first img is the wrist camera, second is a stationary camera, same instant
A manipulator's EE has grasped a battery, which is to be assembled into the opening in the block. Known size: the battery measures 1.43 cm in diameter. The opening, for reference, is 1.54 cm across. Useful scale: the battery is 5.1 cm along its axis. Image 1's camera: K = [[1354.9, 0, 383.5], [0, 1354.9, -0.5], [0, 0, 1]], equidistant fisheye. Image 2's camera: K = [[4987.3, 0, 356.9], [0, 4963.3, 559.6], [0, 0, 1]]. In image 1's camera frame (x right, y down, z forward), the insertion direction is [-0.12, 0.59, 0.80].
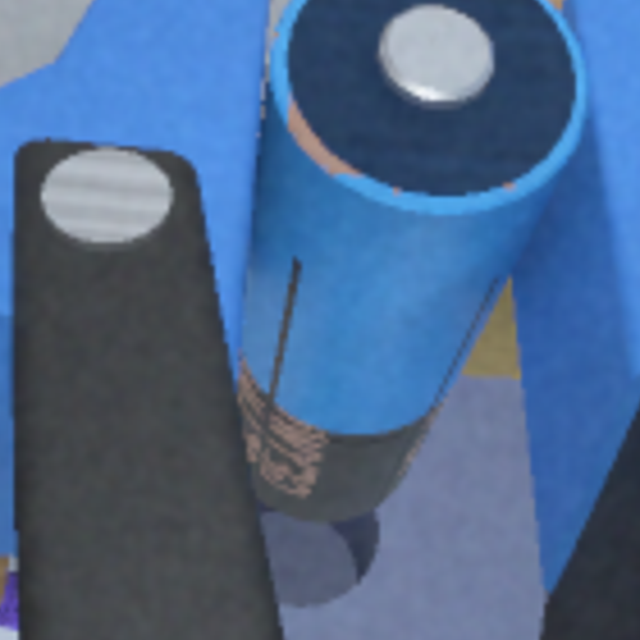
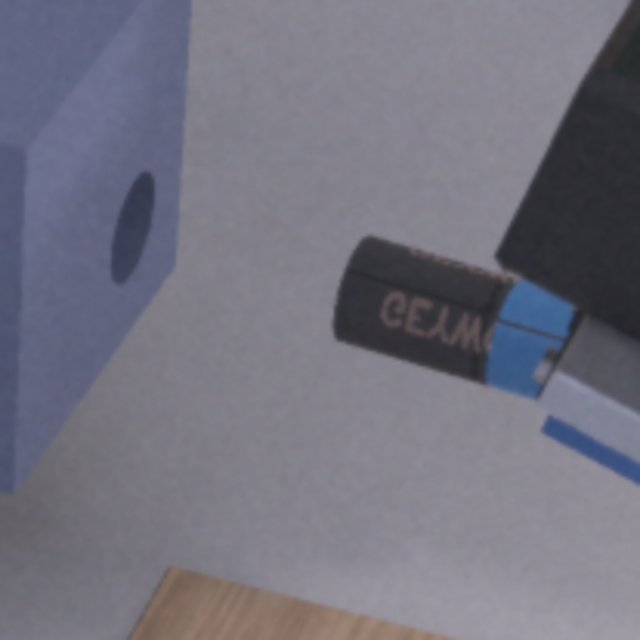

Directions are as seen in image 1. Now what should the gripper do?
It's lined up and straight, so push it straight in.
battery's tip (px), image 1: [320, 434]
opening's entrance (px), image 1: [299, 529]
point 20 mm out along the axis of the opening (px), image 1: [314, 474]
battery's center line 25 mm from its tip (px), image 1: [361, 300]
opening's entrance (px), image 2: [133, 228]
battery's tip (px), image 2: [351, 287]
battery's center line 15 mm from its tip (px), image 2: [460, 320]
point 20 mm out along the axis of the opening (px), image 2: [277, 266]
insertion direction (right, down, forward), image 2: [-0.94, -0.27, 0.22]
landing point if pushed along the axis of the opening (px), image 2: [133, 228]
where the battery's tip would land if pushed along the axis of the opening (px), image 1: [296, 526]

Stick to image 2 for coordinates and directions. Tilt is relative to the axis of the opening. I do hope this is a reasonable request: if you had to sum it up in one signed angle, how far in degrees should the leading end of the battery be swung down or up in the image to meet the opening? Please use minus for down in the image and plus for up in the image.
-1.6°

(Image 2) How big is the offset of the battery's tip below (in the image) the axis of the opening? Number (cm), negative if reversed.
0.01
